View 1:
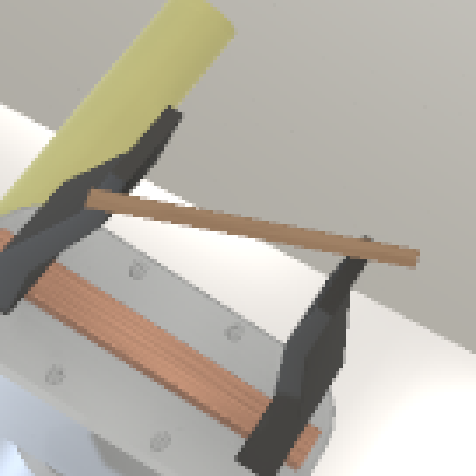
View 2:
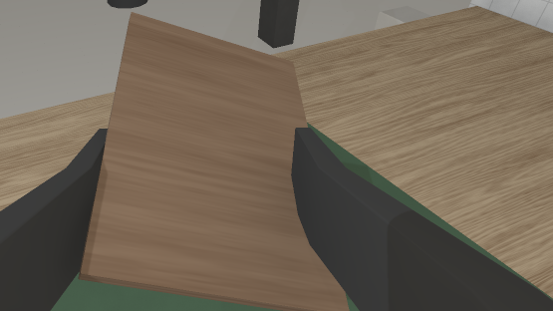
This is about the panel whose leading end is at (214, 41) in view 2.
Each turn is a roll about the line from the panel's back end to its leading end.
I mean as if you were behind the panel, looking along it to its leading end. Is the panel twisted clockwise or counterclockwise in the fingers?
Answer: clockwise
